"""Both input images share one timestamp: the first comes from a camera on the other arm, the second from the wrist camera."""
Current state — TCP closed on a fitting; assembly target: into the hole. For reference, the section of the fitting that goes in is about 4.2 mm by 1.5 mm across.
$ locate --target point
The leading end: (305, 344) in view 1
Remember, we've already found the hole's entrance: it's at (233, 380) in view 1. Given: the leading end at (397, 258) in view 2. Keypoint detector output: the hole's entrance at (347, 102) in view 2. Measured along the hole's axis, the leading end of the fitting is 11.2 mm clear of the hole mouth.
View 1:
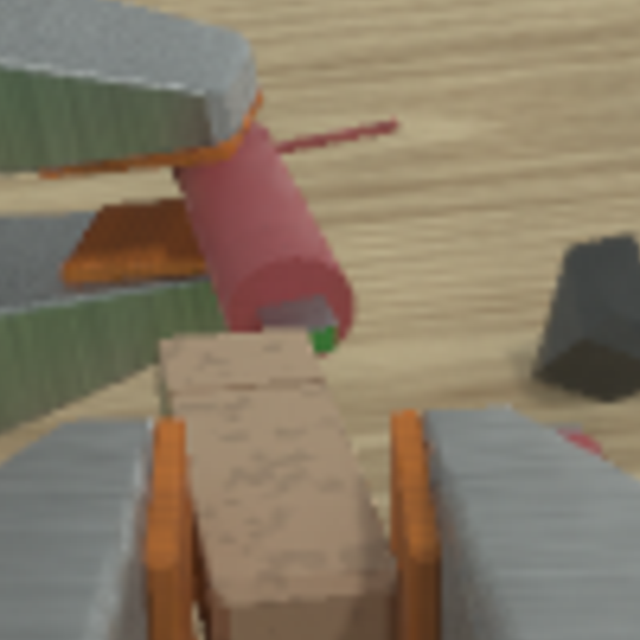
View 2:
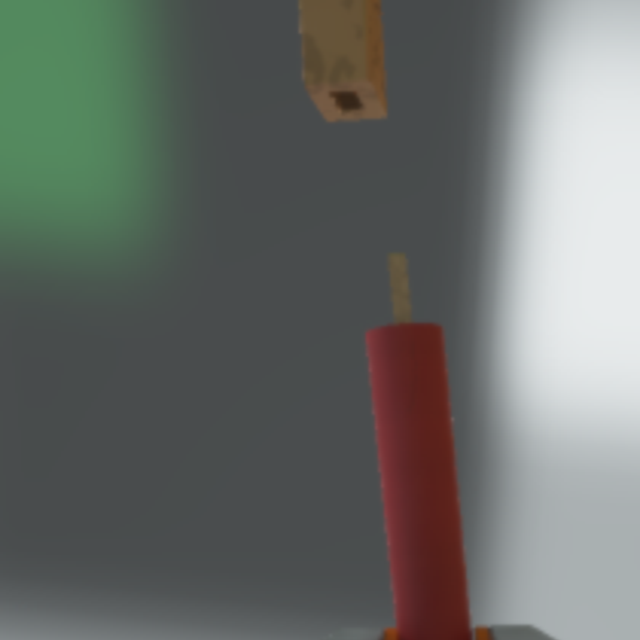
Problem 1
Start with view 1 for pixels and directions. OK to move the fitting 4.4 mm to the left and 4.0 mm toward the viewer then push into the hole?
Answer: Not yet. Tilt the fitting's back end 3° toward the viewer, pivoting on its leading end. Twist it 8° anticlockwise, as seen from its back end. Then make that move, and push it straight in.
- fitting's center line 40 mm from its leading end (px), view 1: (232, 179)
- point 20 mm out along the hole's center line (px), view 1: (198, 259)
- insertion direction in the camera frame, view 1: [0.13, 0.44, -0.89]
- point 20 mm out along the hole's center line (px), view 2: (362, 354)
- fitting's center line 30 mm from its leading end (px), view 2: (431, 597)
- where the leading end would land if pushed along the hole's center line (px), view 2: (390, 122)
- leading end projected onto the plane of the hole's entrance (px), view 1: (333, 417)
